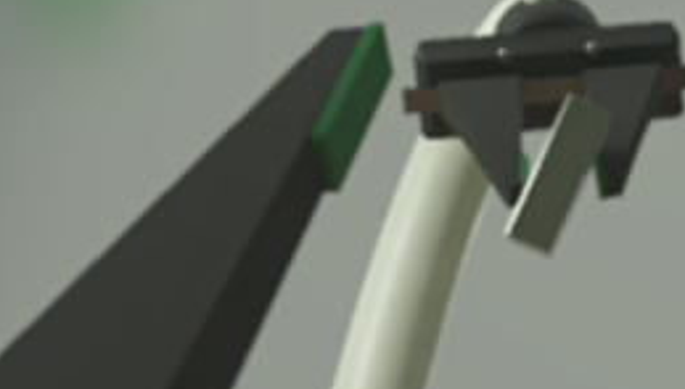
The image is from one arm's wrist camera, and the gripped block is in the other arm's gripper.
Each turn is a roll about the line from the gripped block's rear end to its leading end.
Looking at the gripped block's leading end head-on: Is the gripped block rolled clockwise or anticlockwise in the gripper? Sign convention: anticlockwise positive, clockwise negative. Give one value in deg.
-29.0
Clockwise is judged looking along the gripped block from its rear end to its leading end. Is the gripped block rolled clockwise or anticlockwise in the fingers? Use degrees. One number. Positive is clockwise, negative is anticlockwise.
-29.0
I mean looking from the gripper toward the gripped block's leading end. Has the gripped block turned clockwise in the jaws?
No
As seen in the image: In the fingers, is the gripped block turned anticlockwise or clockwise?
Clockwise
